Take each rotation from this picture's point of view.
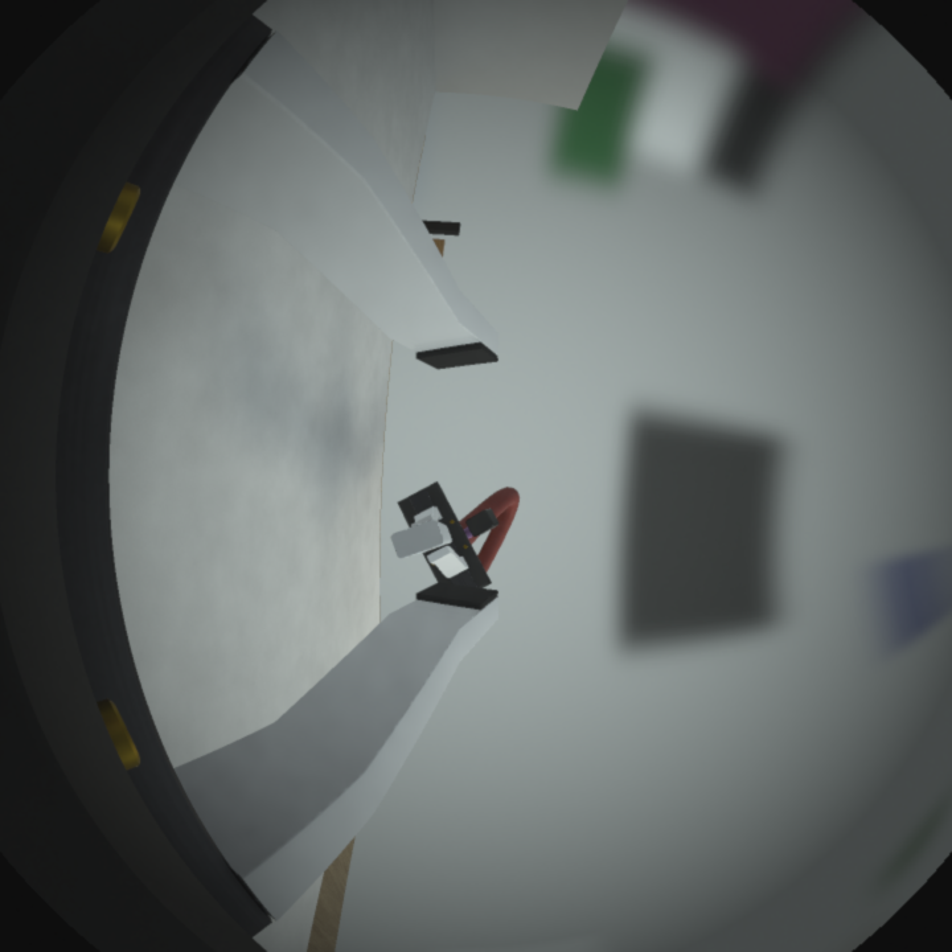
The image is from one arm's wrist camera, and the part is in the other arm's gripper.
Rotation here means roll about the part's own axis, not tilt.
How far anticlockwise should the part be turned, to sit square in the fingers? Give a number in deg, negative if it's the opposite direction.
8
